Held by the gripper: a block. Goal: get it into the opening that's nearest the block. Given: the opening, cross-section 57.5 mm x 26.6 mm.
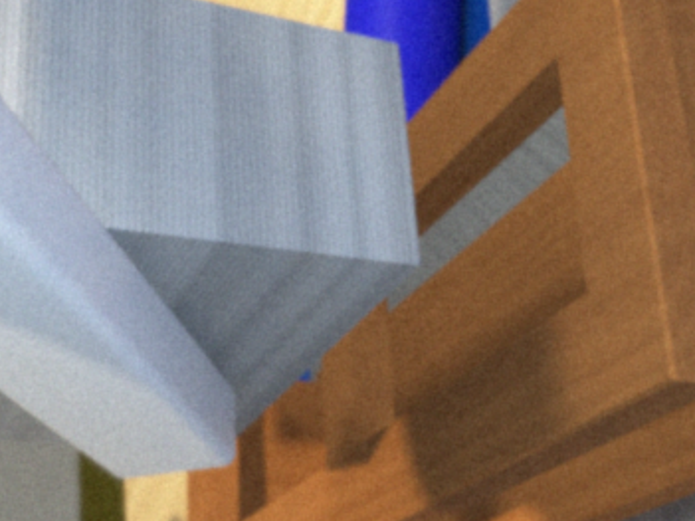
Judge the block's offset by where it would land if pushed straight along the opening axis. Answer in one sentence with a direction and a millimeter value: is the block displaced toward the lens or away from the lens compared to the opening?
It is displaced 2.4 mm toward the lens.
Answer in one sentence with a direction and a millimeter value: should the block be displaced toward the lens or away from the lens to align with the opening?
It should be displaced 2.4 mm away from the lens.
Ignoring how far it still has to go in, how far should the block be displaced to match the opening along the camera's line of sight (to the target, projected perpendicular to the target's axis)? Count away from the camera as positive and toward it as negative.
+2.4 mm
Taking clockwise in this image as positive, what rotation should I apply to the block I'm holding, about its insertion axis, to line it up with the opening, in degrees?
+2°
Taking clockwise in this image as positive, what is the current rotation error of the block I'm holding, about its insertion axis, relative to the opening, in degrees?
-2°
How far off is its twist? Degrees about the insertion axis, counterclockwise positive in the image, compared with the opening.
+2
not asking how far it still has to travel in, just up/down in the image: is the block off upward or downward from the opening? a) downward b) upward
a
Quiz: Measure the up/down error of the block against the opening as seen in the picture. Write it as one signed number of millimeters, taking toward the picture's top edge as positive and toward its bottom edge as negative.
-1.3 mm
